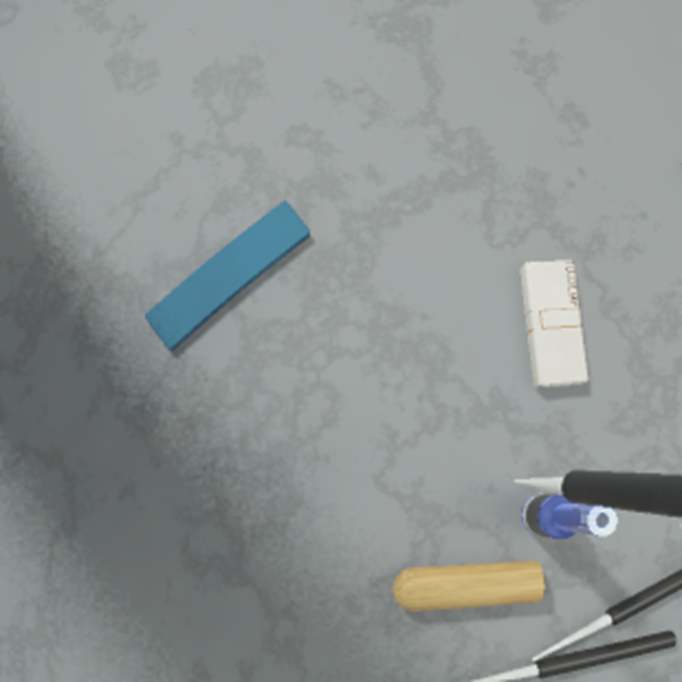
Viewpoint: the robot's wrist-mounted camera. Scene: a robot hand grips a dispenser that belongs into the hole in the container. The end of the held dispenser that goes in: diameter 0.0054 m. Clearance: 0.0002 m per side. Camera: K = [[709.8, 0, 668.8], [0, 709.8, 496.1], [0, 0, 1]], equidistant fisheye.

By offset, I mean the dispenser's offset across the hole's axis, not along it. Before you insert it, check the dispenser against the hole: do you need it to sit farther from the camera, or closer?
Farther
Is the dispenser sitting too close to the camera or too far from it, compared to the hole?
Too close
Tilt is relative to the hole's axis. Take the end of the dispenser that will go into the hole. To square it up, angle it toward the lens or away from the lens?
Away from the lens
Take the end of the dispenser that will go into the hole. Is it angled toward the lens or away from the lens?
Toward the lens
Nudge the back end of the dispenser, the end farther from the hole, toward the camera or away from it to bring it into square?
Toward the camera
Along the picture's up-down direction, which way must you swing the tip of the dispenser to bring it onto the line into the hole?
Downward
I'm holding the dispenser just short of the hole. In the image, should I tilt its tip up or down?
Down
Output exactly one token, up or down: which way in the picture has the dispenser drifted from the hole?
up
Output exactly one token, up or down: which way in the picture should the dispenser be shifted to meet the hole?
down
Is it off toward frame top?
Yes
